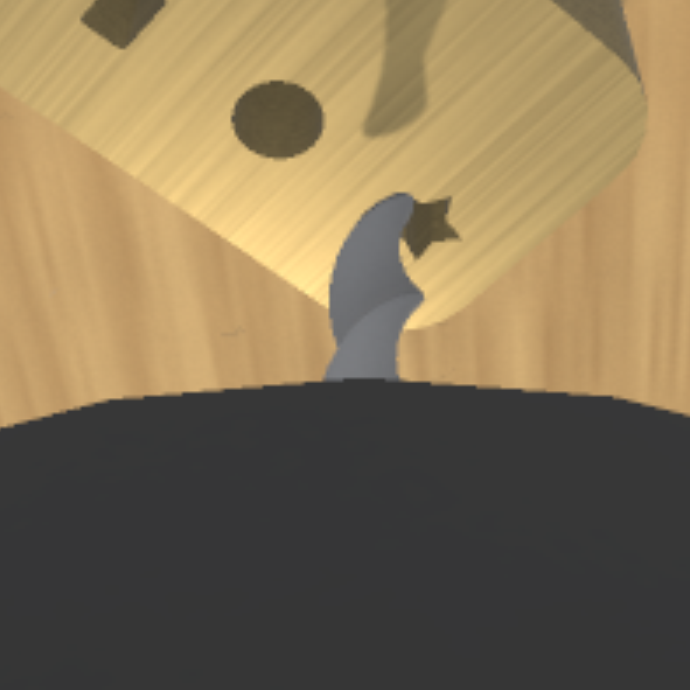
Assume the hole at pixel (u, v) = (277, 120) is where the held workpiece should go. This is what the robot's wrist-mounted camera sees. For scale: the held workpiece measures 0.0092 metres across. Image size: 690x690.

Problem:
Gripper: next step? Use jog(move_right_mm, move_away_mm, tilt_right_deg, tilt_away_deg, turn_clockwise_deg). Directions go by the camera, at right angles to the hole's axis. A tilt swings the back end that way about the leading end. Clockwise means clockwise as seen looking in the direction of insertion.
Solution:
jog(-11.2, -8.1, 2, 11, 0)
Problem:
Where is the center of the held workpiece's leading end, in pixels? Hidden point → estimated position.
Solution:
(380, 223)
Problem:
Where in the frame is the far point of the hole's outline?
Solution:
(277, 158)
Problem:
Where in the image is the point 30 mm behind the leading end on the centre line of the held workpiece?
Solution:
(373, 362)
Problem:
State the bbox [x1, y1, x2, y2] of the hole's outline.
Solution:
[231, 81, 324, 158]
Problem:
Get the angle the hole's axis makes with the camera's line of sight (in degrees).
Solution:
32 degrees
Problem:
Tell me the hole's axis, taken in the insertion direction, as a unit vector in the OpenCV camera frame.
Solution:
[0.01, -0.67, 0.74]
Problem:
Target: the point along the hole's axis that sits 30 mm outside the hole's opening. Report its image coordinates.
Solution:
(262, 296)
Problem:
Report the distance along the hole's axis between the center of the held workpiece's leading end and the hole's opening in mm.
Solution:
7 mm
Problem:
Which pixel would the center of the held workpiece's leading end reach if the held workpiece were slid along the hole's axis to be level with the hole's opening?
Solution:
(380, 188)
